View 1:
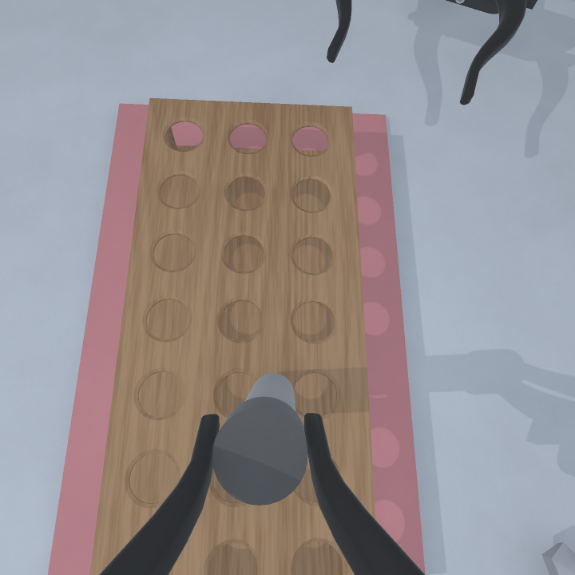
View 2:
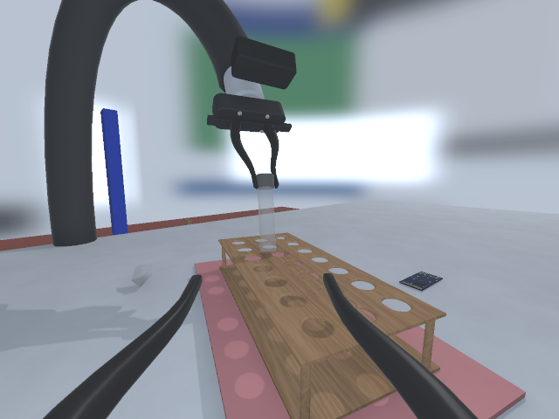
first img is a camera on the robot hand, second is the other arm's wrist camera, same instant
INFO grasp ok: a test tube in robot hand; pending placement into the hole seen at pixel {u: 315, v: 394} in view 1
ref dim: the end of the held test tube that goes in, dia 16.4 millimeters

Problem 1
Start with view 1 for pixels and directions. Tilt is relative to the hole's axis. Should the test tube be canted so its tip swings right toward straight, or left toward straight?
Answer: Left

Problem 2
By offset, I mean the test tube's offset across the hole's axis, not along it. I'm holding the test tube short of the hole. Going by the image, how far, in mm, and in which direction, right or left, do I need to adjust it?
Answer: 17 mm, right

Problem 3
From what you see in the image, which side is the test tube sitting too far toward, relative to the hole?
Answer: The left

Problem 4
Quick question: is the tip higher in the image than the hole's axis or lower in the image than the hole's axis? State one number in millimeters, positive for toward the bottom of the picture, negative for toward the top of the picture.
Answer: 1

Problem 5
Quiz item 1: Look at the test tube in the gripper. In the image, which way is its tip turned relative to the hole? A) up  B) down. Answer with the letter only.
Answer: A

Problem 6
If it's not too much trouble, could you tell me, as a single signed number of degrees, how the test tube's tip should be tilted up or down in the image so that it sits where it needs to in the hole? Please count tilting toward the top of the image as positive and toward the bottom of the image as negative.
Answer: -15°
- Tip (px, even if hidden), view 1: (272, 394)
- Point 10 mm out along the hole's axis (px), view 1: (318, 391)
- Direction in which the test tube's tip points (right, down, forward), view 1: [-0.01, 0.08, 1.00]
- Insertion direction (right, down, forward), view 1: [-0.06, 0.33, 0.94]
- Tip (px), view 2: (268, 251)
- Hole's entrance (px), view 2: (252, 257)
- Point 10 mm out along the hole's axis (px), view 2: (252, 247)
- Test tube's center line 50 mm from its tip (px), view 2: (266, 204)
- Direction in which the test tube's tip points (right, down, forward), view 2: [0.05, 0.99, -0.12]
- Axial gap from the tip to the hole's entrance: 3 mm
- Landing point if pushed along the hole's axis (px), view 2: (268, 254)
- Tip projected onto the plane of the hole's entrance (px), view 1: (272, 395)

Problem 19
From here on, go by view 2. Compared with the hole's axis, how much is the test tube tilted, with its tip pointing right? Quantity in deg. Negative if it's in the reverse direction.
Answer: 2

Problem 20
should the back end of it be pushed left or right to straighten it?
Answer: right

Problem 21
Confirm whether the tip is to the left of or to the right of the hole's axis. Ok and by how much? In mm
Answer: Right, 16 mm

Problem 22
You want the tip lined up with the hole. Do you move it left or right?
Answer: Left
